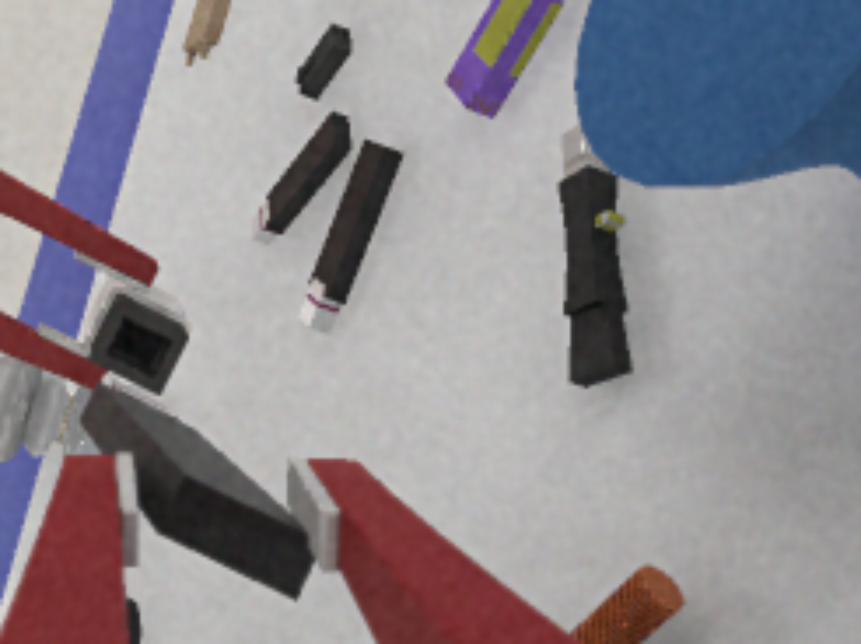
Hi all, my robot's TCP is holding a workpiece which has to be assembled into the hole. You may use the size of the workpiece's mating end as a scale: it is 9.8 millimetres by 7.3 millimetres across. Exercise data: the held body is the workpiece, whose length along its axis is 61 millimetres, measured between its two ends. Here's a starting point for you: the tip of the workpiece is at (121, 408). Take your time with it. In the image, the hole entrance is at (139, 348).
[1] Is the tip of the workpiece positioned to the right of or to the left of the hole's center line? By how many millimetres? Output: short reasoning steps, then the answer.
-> Tip at (121, 408), hole at (139, 348)
Gap along the axis ≈ 59.0 mm
Pushed straight in, it lands at (116, 337)
Its miss has a component of 22.8 px to the left
Scale that way ≈ 4.69 px/mm
Offset = 22.8 / 4.69 = 4.9 mm
=> left, 4.9 mm
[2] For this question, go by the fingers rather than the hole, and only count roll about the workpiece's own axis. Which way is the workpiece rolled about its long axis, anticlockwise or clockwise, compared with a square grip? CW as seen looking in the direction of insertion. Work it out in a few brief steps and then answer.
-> Across its tip, its midline runs from (111, 428) to (131, 388)
Square in the fingers, that would run from (121, 430) to (121, 386)
So it's rolled about 27° clockwise
=> clockwise
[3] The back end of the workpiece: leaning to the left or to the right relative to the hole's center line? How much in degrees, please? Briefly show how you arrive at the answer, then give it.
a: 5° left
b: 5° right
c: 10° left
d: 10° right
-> Tip at (121, 408)
50 mm back along its center line: (210, 504)
If it were straight, that would be at (130, 523)
The difference has a component of 80.6 px to the right
At about 9.03 px/mm, that's 80.6 / 9.03 = 8.9 mm
Its back end leans asin(8.9 / 50) = 10° that way, so its tip points to the left
=> d
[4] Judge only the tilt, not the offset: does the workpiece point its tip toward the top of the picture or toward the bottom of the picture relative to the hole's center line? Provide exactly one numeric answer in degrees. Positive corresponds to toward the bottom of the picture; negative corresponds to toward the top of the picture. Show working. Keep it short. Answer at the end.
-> Tip at (121, 408)
50 mm back along its center line: (210, 504)
If it were straight, that would be at (130, 523)
The difference has a component of 17.0 px toward the top of the picture
At about 9.04 px/mm, that's 17.0 / 9.04 = 1.9 mm
Its back end leans asin(1.9 / 50) = 2° that way, so its tip points toward the bottom of the picture
=> 2
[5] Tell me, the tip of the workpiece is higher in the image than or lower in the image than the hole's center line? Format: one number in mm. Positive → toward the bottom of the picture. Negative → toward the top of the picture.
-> -2.2
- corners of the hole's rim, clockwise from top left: (125, 318), (171, 342), (153, 377), (107, 354)
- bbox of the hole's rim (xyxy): [107, 318, 171, 377]
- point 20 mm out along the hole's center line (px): (143, 368)
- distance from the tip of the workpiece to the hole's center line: 5.3 mm
